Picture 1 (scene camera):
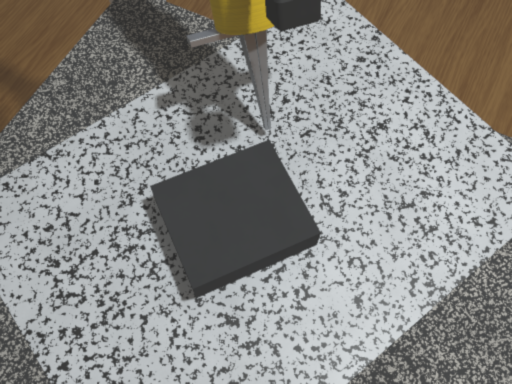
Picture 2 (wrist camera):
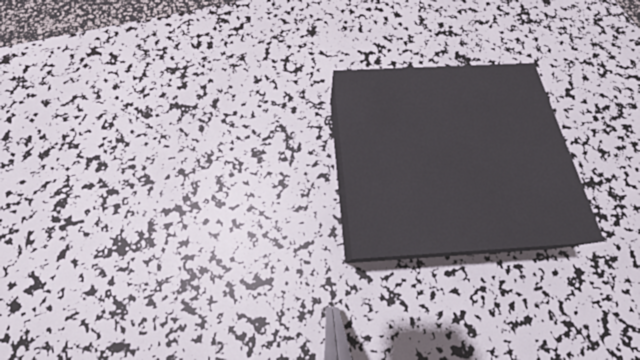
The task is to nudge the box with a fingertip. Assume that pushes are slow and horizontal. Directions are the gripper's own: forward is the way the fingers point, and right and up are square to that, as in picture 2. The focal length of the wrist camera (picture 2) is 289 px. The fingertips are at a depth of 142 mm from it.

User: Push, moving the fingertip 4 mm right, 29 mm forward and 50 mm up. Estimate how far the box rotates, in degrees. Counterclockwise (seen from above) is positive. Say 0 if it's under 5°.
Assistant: 0
